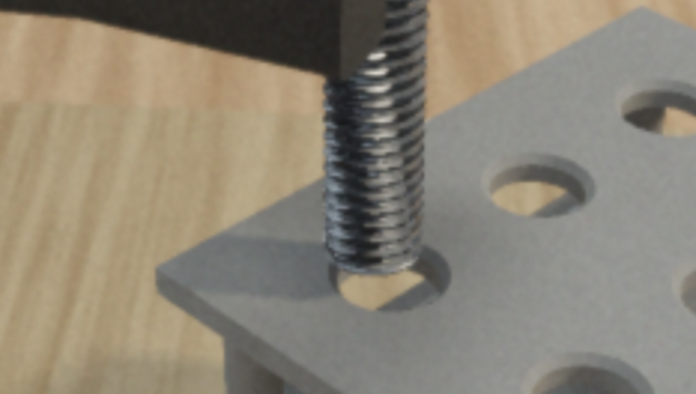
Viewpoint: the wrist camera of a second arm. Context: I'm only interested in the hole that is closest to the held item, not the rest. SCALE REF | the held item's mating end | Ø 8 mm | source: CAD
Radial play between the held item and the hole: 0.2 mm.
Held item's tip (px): (372, 252)
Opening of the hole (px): (389, 273)
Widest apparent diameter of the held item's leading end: 96 px
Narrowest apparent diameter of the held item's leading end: 50 px
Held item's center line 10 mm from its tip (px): (373, 139)
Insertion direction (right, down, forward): [-0.03, 0.74, 0.68]
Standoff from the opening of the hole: 2.3 mm
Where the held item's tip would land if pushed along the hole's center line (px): (371, 275)
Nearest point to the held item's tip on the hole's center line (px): (390, 250)
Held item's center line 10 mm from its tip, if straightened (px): (376, 145)
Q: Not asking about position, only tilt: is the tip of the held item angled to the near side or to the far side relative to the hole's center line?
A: Near side
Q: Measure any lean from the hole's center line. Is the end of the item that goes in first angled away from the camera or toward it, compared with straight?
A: toward
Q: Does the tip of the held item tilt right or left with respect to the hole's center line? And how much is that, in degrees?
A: 1° right
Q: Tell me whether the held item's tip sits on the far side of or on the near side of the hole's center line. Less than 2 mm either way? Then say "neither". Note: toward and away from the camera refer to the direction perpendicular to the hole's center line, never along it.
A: neither
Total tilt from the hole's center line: 5°
